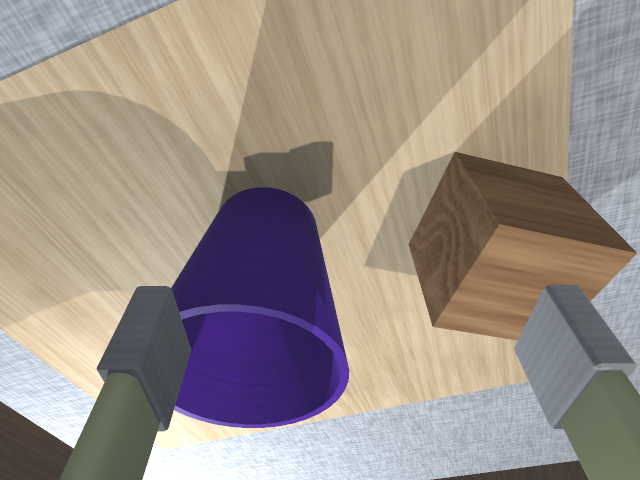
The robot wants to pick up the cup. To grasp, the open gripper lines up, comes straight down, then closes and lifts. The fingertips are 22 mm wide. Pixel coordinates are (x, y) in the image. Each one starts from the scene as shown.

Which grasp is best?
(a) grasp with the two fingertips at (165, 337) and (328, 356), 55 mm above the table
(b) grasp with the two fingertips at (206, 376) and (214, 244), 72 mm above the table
(b)

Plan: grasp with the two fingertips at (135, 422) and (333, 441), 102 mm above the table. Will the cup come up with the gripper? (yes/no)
no

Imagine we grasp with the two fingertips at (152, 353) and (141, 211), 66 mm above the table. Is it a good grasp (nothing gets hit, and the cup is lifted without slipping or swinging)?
No.

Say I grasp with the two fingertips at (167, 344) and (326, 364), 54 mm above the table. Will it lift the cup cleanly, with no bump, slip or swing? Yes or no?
No

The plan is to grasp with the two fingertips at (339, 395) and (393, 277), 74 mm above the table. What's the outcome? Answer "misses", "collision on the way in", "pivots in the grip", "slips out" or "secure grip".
slips out
